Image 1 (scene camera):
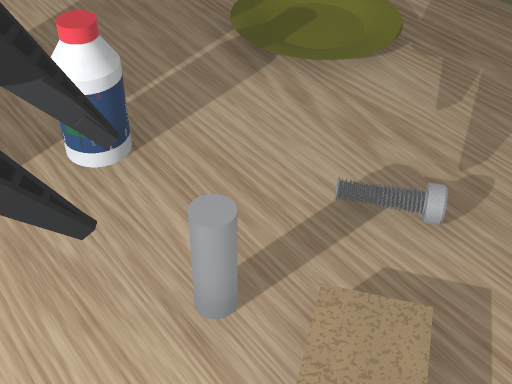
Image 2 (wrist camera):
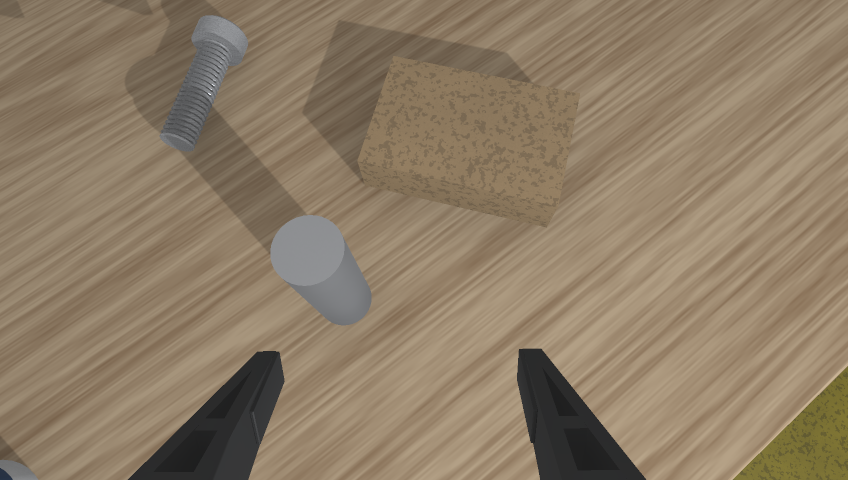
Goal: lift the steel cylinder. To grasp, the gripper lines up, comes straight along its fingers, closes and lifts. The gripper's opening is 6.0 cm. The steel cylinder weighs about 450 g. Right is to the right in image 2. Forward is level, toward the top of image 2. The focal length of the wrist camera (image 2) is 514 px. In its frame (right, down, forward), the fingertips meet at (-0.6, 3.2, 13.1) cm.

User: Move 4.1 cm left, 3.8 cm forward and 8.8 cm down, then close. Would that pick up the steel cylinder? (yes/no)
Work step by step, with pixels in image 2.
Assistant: Open fingertips: (254, 297) and (389, 296)
Their height above the table: 5.4 cm
Way in: clear.
The fingers overlap it by 0.9 cm from their tips.
They meet a corner or a slope.
That's too steep for friction to hold.
Answer: no

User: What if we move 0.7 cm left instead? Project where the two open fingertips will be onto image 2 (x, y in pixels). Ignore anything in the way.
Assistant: (256, 366) and (490, 364)

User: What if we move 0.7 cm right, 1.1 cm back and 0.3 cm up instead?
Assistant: (303, 410) and (551, 408)

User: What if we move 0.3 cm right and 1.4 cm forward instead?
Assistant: (300, 310) and (527, 308)
